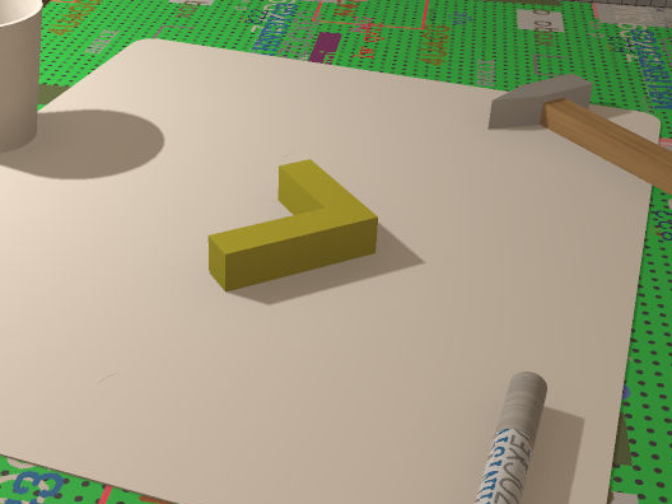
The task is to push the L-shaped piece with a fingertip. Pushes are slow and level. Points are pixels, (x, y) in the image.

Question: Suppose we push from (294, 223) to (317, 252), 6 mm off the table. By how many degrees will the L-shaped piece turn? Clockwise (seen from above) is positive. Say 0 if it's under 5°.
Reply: 0
